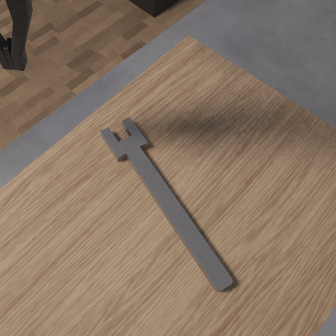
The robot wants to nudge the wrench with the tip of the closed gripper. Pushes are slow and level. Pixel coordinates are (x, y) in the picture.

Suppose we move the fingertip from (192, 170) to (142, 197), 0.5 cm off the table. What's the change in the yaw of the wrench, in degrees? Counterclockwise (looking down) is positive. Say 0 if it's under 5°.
18
